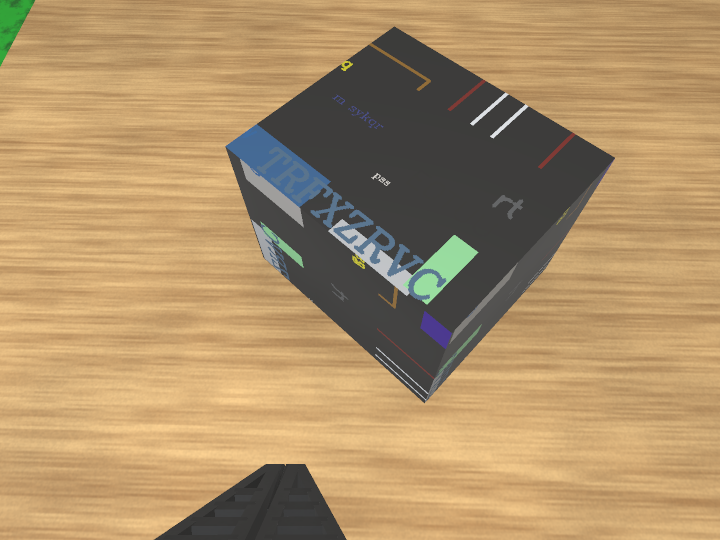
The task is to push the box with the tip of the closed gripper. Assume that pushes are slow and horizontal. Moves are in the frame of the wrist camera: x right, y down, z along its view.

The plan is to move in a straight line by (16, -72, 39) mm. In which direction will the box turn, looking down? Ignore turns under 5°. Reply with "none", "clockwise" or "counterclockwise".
clockwise

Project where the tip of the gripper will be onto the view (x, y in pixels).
(355, 212)

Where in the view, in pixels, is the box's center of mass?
(409, 216)

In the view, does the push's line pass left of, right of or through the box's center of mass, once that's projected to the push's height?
Left of it

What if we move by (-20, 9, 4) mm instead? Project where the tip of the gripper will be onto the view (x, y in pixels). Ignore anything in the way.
(205, 527)

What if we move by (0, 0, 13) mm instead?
(293, 476)
